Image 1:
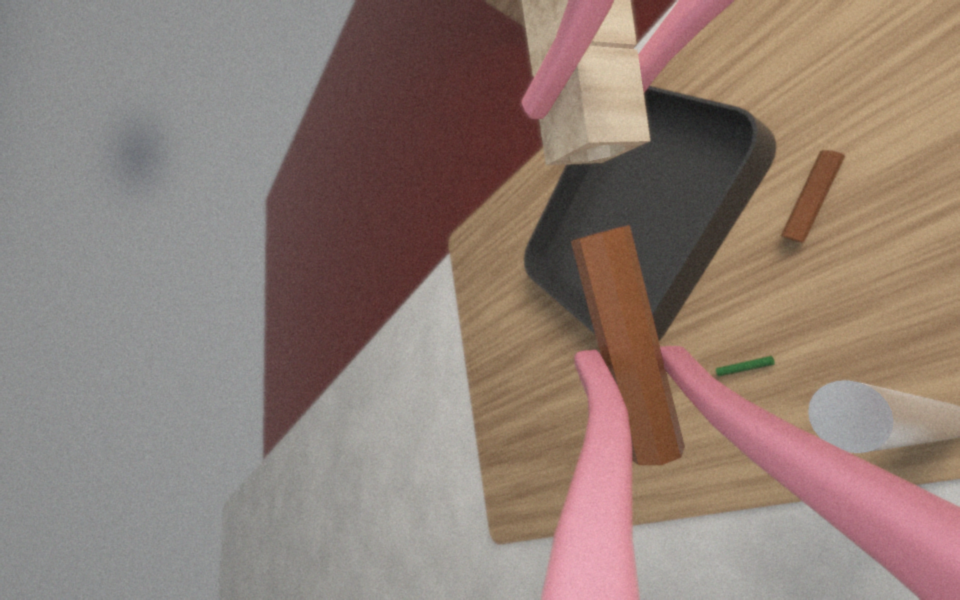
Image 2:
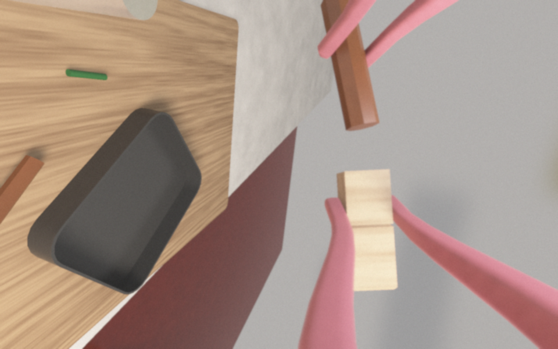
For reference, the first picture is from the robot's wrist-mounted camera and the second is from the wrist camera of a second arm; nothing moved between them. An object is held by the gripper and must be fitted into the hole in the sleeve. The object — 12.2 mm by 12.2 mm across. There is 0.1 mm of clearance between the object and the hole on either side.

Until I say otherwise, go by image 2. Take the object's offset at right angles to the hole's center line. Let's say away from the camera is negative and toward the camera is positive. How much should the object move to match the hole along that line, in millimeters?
+0.8 mm
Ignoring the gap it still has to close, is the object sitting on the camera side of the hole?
No
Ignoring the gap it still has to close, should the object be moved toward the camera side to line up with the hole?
Yes
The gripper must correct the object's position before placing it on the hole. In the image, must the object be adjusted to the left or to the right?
To the left
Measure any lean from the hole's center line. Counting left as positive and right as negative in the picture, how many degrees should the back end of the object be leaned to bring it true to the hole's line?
-7.7°
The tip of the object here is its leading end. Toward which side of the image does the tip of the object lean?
Right
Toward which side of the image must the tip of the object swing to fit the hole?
Left
